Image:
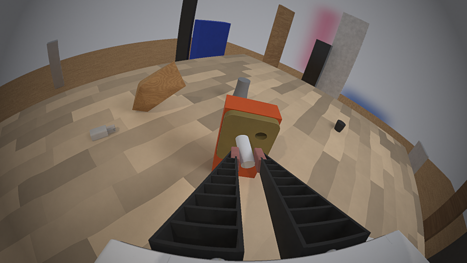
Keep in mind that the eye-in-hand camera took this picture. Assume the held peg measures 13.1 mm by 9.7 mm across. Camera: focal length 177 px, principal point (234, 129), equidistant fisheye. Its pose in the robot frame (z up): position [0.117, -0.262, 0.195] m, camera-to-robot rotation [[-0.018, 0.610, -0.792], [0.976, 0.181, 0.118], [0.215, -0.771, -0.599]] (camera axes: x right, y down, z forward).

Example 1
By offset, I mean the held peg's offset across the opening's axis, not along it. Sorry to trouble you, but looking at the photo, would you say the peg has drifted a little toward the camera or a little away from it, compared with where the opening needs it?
toward
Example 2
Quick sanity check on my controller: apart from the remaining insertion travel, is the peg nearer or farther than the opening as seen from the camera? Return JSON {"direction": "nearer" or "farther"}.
{"direction": "nearer"}
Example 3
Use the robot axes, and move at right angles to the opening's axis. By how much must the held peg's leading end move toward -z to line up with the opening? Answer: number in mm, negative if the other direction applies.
0.2
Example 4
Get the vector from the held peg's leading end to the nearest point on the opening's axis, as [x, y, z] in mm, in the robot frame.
[0.0, 21.2, -0.2]
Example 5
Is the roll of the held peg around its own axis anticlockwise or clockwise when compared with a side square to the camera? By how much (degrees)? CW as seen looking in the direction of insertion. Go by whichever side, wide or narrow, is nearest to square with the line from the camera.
Clockwise, 15°
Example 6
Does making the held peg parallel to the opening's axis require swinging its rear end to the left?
Yes
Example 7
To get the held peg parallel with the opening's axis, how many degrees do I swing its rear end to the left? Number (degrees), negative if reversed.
8
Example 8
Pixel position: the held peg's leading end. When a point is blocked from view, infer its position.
(241, 138)
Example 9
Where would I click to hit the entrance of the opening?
(261, 136)
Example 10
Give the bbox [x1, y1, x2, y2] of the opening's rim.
[254, 132, 267, 139]
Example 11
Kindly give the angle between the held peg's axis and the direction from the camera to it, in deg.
44°
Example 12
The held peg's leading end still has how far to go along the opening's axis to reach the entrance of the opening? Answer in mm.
9.5 mm
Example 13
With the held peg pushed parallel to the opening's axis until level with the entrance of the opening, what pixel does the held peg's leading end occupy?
(241, 132)
